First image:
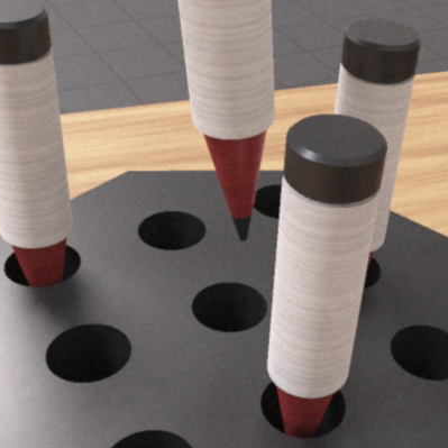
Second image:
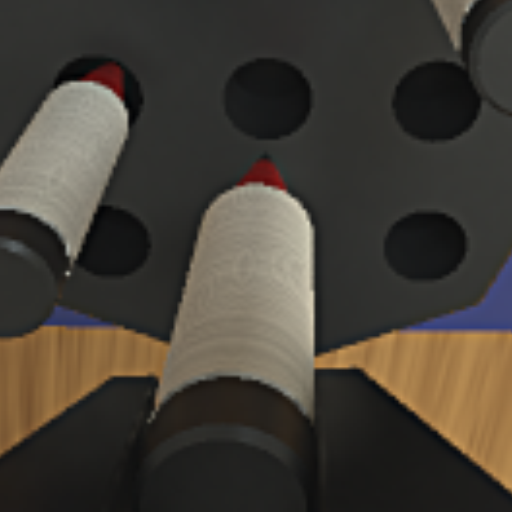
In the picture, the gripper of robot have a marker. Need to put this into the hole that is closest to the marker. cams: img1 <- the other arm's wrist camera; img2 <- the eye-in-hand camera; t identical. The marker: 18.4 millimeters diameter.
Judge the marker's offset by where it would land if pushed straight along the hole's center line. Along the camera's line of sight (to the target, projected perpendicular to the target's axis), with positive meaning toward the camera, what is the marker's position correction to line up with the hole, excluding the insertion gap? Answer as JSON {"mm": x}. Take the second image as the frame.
{"mm": 3.3}

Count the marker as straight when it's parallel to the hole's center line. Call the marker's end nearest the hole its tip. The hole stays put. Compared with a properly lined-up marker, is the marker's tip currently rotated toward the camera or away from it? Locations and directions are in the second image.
The tip is rotated 6° away from the camera.

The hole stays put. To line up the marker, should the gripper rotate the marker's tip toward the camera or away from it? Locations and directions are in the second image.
Rotate the tip 6° toward the camera.
